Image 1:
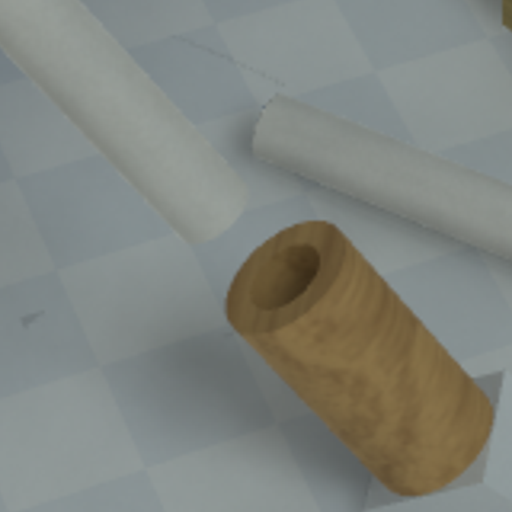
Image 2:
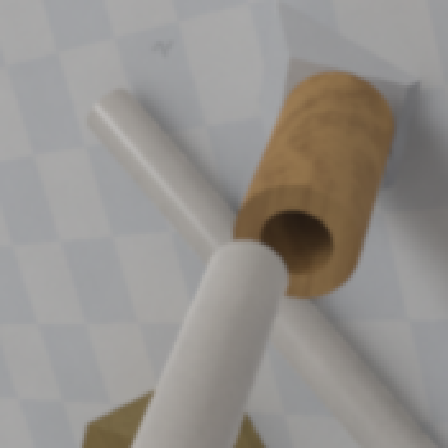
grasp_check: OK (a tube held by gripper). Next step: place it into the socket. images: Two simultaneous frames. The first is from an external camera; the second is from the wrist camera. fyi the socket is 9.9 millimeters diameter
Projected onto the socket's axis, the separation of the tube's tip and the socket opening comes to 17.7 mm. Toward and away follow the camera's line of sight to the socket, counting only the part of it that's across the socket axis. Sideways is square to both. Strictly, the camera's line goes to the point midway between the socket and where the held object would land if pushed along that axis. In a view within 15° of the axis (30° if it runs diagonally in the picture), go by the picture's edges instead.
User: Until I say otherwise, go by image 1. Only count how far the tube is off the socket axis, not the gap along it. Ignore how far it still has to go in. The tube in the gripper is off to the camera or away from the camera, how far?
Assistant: To the camera, 6.5 mm.

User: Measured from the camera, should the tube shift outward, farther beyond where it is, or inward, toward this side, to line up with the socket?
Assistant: Outward

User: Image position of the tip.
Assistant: (213, 210)

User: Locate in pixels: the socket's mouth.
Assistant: (285, 276)

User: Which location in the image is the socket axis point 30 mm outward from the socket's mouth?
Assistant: (136, 114)

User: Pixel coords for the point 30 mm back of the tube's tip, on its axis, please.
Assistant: (51, 36)

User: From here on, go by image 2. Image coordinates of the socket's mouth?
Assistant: (296, 243)

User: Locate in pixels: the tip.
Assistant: (248, 275)

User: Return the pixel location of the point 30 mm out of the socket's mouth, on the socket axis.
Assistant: (249, 379)

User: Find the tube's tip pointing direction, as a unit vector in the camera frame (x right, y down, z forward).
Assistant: [0.19, -0.61, 0.77]

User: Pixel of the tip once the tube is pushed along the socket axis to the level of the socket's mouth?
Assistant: (276, 200)

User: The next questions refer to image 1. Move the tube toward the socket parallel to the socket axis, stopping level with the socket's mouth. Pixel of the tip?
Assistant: (299, 305)
